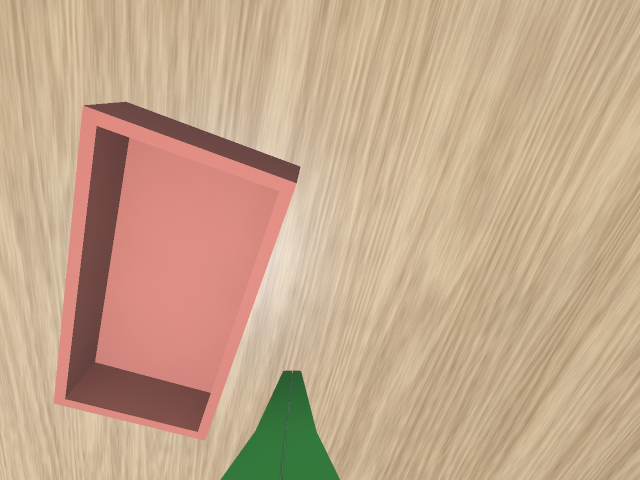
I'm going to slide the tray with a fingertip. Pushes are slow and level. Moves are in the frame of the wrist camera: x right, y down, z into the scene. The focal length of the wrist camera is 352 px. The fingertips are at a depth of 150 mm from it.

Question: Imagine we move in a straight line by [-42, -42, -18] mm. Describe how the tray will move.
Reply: It slides along with almost no turn.

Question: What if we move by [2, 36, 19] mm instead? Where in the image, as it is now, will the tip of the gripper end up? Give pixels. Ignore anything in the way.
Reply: [300, 434]

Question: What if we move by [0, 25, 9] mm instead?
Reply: [293, 420]

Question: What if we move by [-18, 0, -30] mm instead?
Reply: [233, 407]
